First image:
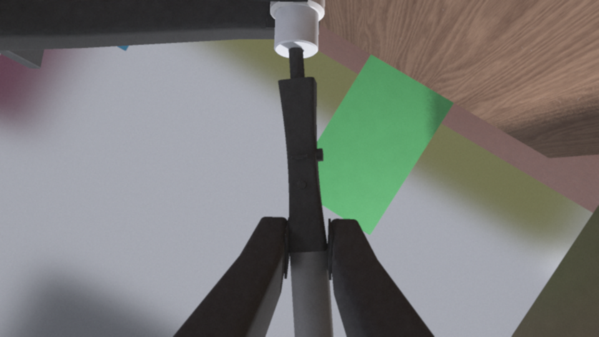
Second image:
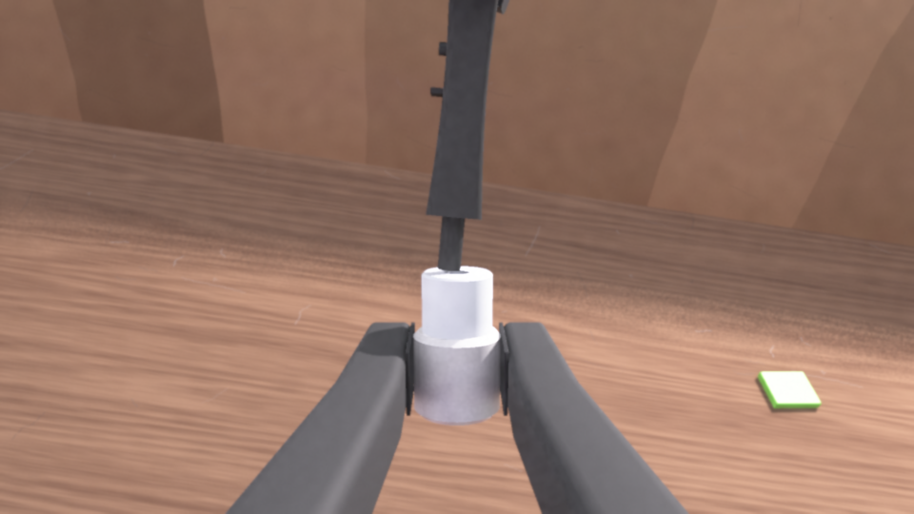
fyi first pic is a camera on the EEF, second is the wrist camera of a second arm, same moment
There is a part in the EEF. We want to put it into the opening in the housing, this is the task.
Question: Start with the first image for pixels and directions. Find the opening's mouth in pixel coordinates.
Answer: (296, 50)
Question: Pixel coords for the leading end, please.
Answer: (295, 49)
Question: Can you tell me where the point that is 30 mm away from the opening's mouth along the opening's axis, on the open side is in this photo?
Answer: (292, 161)
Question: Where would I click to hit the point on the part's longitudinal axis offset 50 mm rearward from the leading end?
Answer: (308, 241)
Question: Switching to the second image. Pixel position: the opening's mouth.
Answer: (456, 272)
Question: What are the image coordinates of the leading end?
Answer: (448, 270)
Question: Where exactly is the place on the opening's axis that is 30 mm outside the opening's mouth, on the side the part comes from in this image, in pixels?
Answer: (456, 86)
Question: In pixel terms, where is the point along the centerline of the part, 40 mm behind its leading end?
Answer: (471, 23)
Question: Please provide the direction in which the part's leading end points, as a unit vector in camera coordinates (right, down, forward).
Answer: [-0.09, 0.99, 0.08]
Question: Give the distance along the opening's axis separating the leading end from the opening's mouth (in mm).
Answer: 0.4 mm
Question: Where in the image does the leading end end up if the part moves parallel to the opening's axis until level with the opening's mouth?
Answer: (448, 272)
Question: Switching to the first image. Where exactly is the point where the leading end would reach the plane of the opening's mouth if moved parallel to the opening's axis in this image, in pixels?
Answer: (295, 48)
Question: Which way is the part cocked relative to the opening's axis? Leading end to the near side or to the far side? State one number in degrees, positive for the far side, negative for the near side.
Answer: -4
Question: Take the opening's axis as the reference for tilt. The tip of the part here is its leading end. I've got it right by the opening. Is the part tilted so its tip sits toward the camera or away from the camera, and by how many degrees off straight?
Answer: Tip toward the camera, 4°
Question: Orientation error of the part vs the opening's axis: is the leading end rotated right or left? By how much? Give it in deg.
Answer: Left, 5 degrees
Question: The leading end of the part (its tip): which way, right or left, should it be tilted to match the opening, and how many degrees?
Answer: Right, 5°
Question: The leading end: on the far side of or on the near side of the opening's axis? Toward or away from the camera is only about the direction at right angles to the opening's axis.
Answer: Near side
